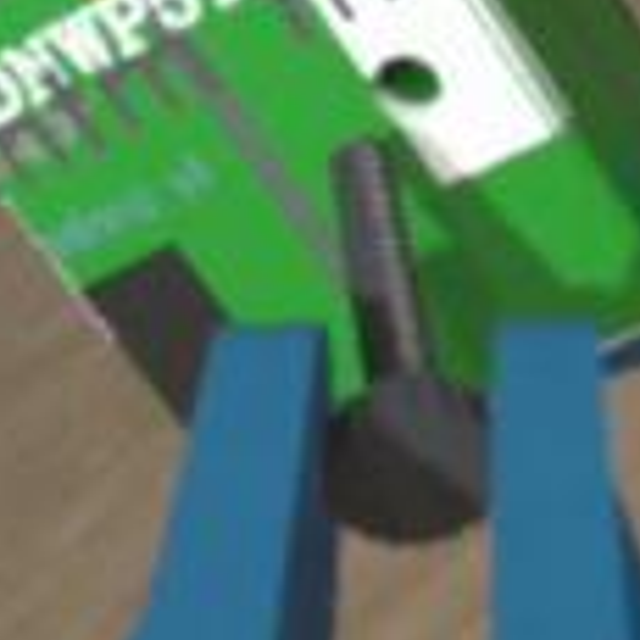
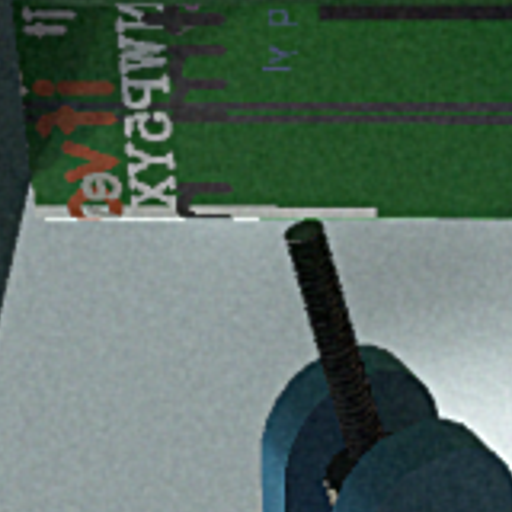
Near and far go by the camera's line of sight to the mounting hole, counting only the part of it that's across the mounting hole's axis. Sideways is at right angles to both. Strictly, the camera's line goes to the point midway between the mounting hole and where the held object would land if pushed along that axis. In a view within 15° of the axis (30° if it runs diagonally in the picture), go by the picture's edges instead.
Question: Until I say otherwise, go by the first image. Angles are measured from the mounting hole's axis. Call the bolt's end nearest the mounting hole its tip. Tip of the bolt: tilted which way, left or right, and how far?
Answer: 19° to the left
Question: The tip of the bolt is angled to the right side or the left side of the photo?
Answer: It is angled to the left side.
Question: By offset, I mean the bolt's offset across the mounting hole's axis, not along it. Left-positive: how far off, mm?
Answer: 0.7 mm
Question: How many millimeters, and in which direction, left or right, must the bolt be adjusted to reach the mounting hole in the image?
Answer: 0.7 mm, right
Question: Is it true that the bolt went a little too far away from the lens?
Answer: Yes
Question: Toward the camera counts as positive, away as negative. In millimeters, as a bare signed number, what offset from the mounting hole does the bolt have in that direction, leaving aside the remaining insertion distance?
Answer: -1.1
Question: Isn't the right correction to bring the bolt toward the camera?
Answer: Yes
